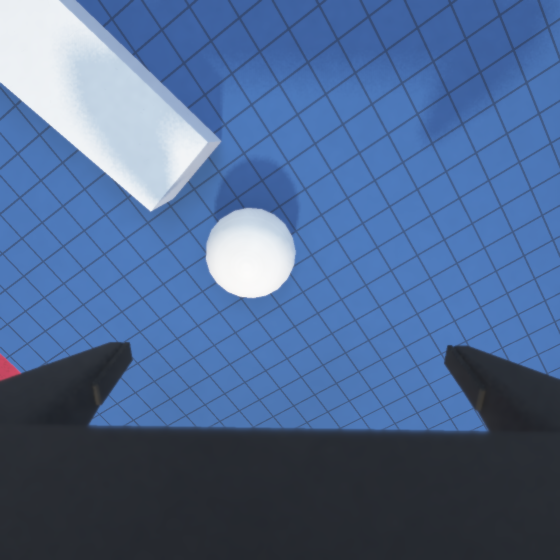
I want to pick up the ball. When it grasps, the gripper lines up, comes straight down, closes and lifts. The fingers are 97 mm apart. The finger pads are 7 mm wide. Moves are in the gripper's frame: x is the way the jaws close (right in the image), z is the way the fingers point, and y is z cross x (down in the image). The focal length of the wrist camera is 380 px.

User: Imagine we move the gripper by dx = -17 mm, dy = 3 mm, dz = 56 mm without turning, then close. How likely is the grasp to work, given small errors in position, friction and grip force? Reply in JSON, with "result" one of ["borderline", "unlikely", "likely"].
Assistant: {"result": "unlikely"}
